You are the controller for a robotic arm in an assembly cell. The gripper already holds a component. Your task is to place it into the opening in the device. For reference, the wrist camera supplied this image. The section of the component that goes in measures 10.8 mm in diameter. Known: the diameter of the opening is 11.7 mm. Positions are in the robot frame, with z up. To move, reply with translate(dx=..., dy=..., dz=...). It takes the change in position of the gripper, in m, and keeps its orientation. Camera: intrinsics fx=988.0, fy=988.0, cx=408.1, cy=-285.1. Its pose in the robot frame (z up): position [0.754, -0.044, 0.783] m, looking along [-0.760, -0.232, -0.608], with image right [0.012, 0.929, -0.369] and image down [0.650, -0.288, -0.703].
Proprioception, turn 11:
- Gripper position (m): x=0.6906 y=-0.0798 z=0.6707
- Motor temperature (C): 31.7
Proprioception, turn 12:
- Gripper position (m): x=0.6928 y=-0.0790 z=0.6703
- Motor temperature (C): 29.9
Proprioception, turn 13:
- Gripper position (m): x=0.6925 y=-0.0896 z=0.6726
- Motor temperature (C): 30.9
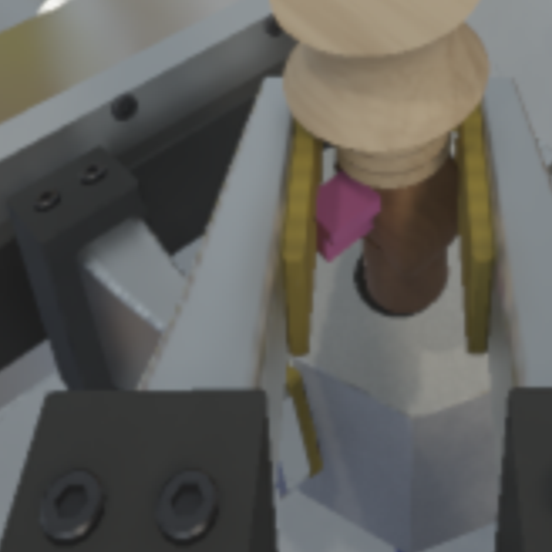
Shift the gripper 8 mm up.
translate(dx=0.0000, dy=0.0000, dz=0.0080)

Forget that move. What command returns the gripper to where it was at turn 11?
translate(dx=-0.0019, dy=0.0098, dz=-0.0019)

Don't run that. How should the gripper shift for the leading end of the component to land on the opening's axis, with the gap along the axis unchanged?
translate(dx=-0.0099, dy=-0.0020, dz=-0.0022)
